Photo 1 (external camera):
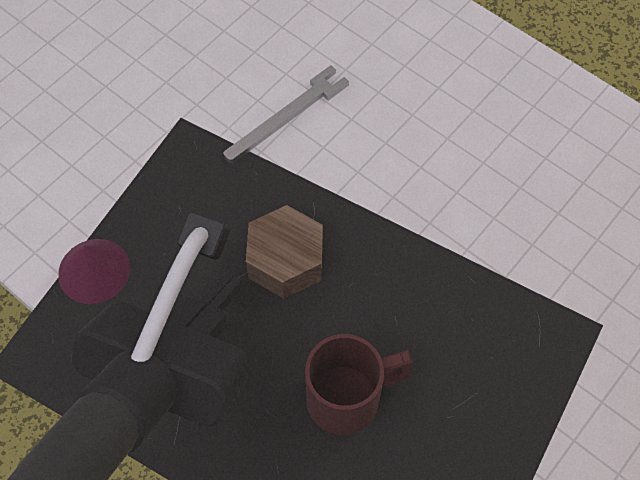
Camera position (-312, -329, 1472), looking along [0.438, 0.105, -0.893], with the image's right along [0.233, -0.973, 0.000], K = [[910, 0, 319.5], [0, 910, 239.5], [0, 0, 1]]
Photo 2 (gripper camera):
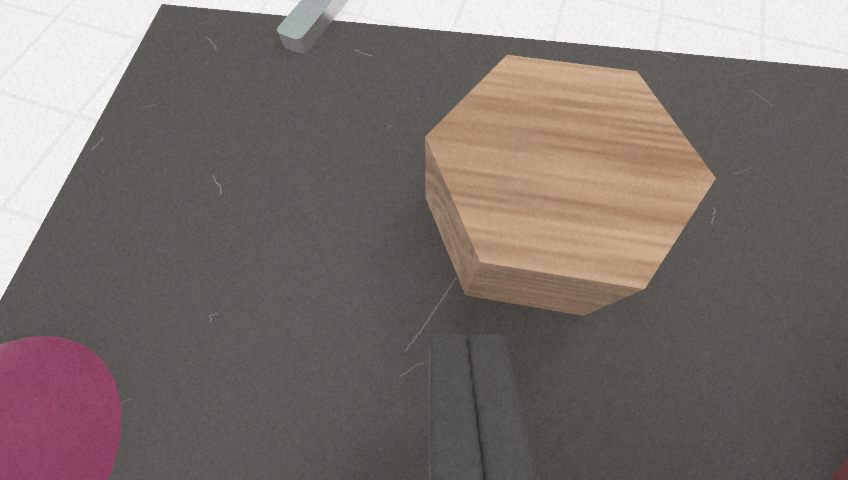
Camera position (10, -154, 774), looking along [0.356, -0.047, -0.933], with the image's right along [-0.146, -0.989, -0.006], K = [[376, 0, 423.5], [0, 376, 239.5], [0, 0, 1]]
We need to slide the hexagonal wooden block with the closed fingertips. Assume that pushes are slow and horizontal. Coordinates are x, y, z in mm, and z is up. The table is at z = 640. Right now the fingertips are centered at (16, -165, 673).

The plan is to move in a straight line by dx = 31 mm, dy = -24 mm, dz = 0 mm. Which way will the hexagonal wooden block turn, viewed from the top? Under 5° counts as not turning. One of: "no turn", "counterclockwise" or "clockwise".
no turn

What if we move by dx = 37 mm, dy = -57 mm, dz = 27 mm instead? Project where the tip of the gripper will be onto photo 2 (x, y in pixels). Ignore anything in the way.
(690, 140)

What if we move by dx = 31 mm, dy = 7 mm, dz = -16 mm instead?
(422, 261)
